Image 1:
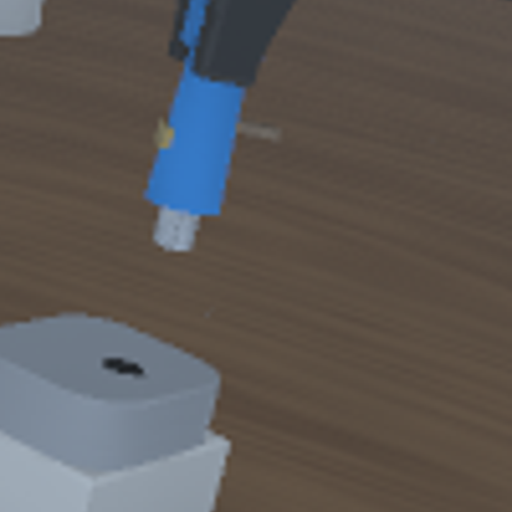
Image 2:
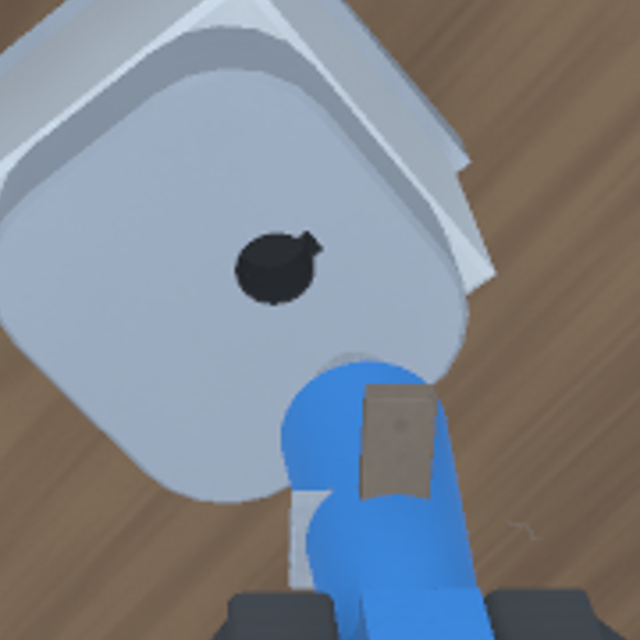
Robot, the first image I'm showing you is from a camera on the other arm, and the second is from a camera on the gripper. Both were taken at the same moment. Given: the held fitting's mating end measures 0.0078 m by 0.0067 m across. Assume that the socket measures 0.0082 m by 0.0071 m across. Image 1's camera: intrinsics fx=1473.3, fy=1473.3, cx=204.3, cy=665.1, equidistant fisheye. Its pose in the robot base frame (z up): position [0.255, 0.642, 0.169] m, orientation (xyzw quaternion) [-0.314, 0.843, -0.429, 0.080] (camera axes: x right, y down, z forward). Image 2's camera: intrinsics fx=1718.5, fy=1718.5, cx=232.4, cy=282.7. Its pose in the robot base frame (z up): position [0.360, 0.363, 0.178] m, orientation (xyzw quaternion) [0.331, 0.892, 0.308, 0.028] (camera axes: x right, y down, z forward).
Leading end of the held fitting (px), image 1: [172, 244]
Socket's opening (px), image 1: [122, 366]
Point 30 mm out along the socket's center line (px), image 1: [160, 209]
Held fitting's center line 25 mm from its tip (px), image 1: [206, 106]
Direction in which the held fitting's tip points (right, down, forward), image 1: [-0.24, 0.84, 0.49]
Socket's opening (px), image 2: [275, 269]
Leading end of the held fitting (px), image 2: [353, 385]
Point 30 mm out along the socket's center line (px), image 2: [301, 440]
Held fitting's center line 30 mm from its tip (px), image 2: [402, 619]
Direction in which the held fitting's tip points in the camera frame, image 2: [-0.05, -0.46, 0.89]
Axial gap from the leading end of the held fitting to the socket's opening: 25 mm
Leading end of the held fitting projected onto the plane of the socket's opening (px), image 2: [323, 248]
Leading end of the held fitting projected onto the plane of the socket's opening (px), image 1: [139, 377]
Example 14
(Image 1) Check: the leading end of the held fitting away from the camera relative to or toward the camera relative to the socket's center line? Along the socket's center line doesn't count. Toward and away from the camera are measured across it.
Toward
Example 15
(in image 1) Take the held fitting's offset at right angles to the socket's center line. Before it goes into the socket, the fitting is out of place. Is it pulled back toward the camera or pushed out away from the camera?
Pulled back
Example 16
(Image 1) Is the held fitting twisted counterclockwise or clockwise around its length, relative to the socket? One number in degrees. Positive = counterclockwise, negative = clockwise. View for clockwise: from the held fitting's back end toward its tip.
-40
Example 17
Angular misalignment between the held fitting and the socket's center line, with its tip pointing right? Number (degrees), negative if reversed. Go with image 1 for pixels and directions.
0
